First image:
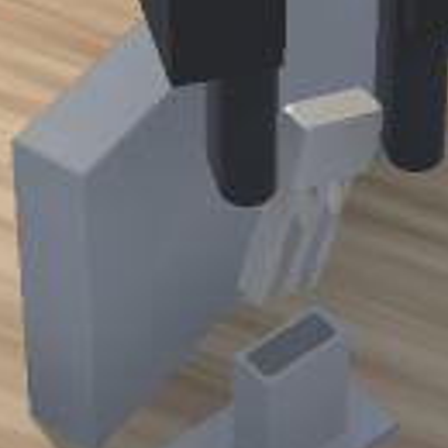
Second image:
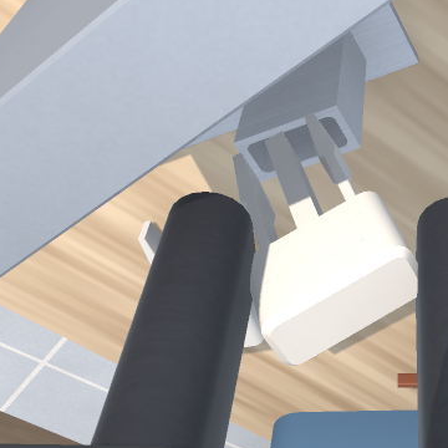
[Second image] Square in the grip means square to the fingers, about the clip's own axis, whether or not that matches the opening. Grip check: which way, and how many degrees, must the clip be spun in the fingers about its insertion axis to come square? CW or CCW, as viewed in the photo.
CW 24.7°
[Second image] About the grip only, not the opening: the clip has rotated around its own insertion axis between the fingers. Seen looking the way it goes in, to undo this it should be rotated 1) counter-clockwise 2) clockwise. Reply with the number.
2
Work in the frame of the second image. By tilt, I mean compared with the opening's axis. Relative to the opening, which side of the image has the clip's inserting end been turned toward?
Left
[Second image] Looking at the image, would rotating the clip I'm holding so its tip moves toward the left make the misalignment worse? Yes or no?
Yes
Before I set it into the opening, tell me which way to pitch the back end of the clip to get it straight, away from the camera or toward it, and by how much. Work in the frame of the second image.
Away from the camera by 12.1°
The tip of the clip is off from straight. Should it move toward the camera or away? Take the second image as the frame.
toward
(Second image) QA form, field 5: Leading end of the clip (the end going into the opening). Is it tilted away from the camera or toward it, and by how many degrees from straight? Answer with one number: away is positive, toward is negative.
12.1°
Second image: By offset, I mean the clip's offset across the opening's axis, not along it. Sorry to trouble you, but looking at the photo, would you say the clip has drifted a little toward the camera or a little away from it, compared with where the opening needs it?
toward
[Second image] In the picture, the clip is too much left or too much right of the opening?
Too much left
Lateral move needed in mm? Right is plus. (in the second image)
2.7 mm
